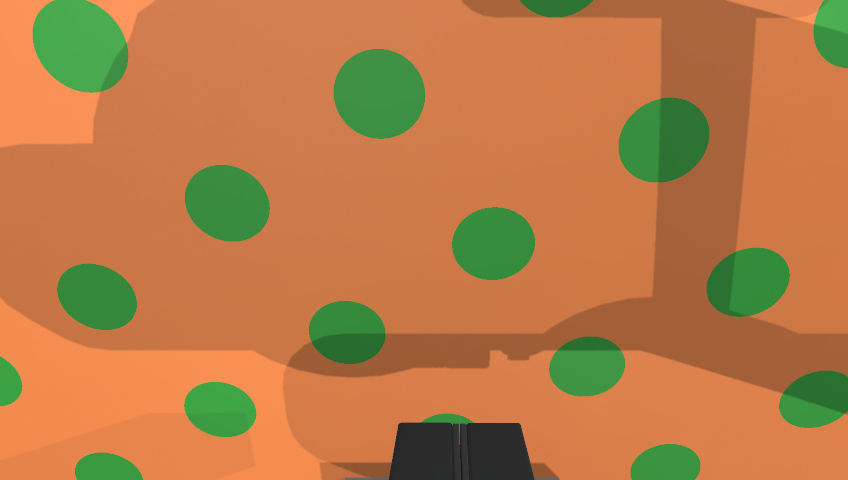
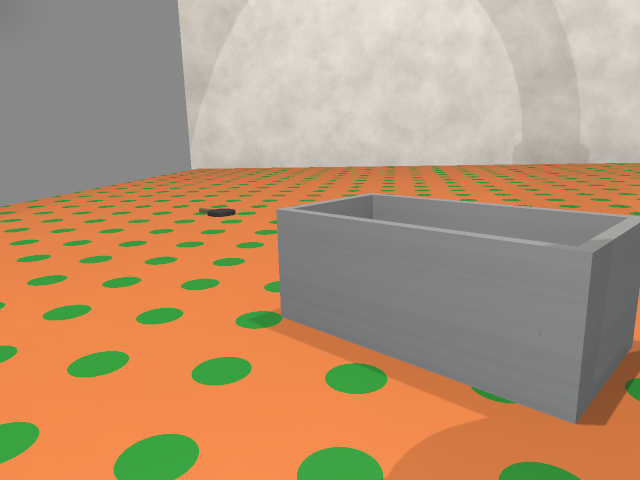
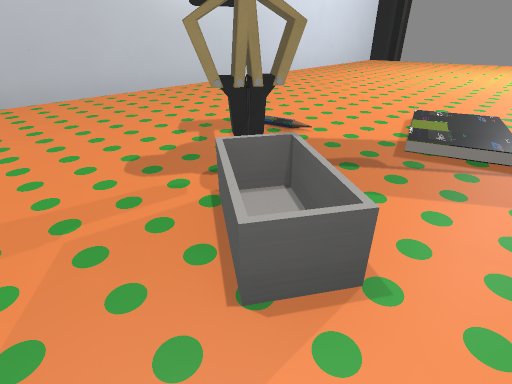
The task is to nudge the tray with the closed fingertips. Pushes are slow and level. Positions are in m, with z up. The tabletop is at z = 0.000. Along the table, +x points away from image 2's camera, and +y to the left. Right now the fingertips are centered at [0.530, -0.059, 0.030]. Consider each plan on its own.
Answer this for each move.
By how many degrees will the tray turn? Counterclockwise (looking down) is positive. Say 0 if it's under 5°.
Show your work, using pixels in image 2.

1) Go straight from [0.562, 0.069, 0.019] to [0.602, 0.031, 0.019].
Center of mass: [441, 284]
Path: [215, 313] to [349, 268]
Looking along the push, its line passes 0.029 m left of the center of mass.
Pushing on the left turns it clockwise.
Answer: -26

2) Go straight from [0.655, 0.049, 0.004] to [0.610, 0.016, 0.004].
Center of mass: [441, 284]
Path: [304, 267] to [389, 298]
The line of the push goes through the center of mass.
That leaves almost no lever to turn it.
Answer: 0

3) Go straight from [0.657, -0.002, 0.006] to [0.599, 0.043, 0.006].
Center of mass: [441, 284]
Path: [415, 259] to [317, 305]
Looking along the push, its line passes 0.037 m right of the center of mass.
Pushing on the right turns it counterclockwise.
Answer: 55

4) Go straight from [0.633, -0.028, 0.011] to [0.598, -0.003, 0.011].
Center of mass: [441, 284]
Path: [490, 260] to [451, 289]
The line of the push goes through the center of mass.
That leaves almost no lever to turn it.
Answer: 0

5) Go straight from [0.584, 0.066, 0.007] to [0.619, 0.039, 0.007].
Center of mass: [441, 284]
Path: [243, 321] to [327, 285]
Looking along the push, its line passes 0.047 m left of the center of mass.
Pushing on the left turns it clockwise.
Answer: -33
